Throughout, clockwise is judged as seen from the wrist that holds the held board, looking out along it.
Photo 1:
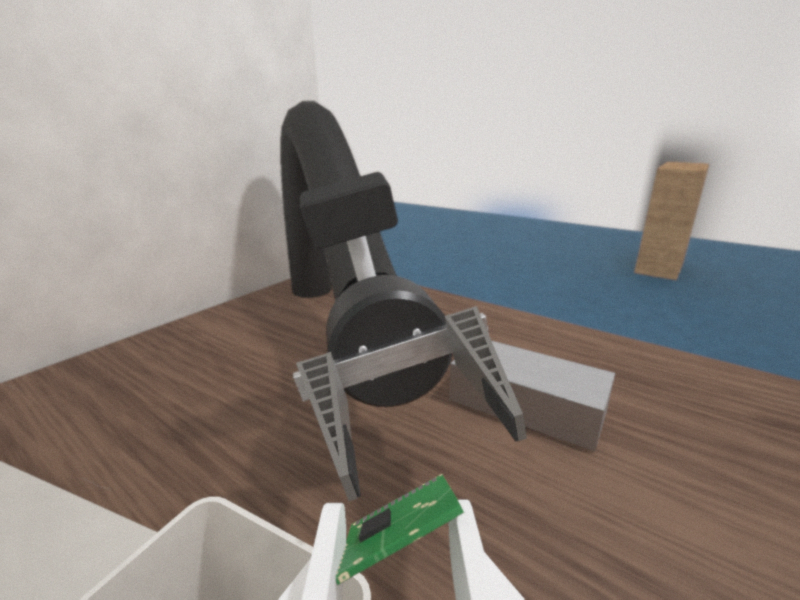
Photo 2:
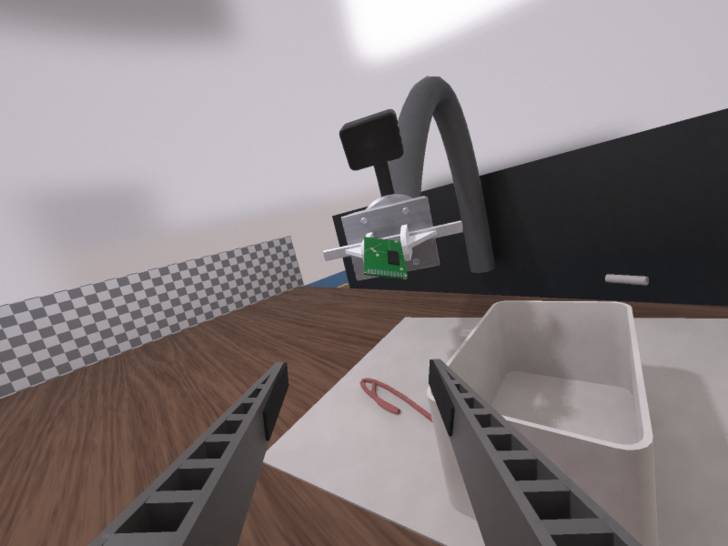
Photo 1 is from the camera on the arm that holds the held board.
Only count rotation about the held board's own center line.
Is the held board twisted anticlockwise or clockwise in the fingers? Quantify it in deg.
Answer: Anticlockwise, 25.8°
